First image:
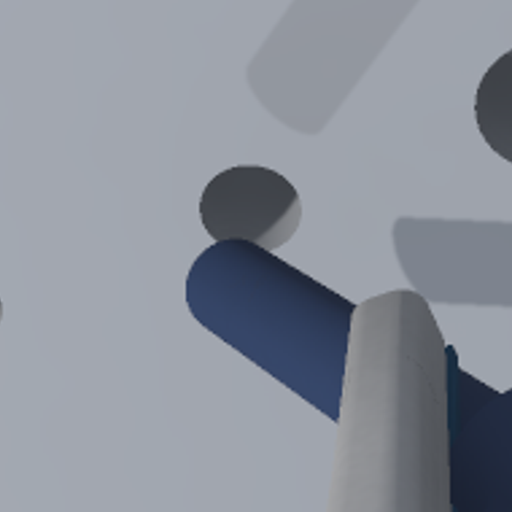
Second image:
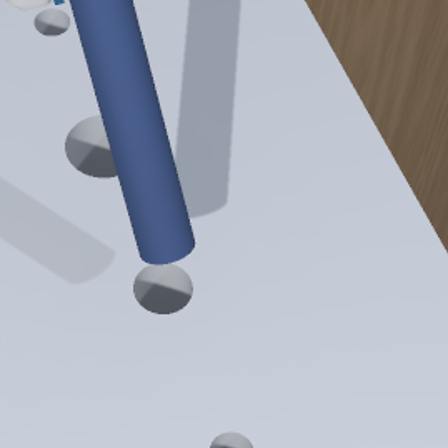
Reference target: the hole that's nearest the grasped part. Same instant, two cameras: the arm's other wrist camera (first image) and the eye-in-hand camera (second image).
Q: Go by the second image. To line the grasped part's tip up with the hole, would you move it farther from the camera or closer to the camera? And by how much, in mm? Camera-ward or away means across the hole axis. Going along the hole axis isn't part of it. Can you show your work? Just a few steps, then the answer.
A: The second image: tip at (167, 248), hole at (163, 288)
The first image: tip at (231, 286), hole at (250, 209)
Let g be the gap along the axis, d the offset away from the second image's camera, and s the offset to the right in the second image
s ≈ 0.3 mm
In the second image it looks 4.4 mm out along the axis: 0.52 g + 0.85 d = 4.4
In the first image it looks -0.7 mm across the axis (right is positive): 0.99 d + 0.11 s = -0.7
Solving: g = 9.7 mm, d = -0.7 mm
Answer: farther, 0.7 mm
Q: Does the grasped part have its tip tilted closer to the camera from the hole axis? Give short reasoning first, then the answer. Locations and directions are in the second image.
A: If it were straight, the grasped part would be seen about 33° from end-on
It's seen about 59° from end-on
Its back end leans 59 - 33 = 26° farther from the camera, so its tip points closer to the camera
Answer: yes
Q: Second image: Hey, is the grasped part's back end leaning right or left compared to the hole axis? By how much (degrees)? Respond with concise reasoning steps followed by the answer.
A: Tip at (167, 248)
20 mm back along its center line: (125, 91)
If it were straight, that would be at (173, 140)
The difference has a component of 51.2 px left
At about 9.56 px/mm, that's 51.2 / 9.56 = 5.4 mm
Its back end leans asin(5.4 / 20) = 16° that way, so its tip points right
Answer: left, 16°
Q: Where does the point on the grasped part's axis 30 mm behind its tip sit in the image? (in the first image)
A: (422, 413)
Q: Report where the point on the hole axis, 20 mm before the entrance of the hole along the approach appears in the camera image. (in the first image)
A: (233, 369)
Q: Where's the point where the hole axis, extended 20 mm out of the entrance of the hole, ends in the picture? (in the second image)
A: (168, 189)
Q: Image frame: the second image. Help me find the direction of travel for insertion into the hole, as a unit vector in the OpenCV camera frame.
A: [-0.01, 0.66, 0.75]
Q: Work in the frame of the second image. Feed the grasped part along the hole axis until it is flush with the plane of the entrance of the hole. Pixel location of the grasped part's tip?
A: (165, 293)
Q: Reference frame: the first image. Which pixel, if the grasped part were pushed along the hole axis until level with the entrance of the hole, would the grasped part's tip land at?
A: (239, 213)
